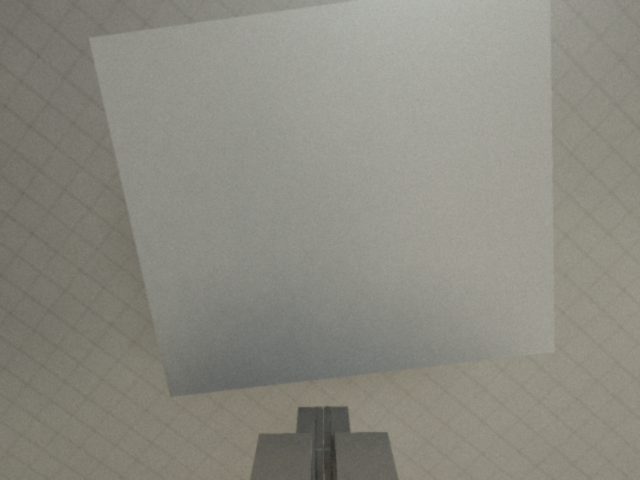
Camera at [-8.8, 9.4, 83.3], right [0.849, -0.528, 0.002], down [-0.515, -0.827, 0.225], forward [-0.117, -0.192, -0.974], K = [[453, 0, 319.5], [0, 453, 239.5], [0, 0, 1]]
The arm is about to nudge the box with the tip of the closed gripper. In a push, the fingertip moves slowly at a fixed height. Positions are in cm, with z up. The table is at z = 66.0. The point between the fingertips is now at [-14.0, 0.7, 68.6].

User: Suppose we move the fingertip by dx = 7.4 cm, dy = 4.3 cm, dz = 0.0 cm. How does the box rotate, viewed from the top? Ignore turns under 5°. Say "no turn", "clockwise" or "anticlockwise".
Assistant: anticlockwise

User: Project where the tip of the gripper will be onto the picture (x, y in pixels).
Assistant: [446, 216]

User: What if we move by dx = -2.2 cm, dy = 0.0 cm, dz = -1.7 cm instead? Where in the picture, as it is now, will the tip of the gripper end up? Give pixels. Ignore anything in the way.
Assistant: [276, 420]

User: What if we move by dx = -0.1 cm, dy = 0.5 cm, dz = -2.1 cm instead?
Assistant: [314, 380]

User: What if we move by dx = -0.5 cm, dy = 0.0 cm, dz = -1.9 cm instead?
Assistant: [313, 398]
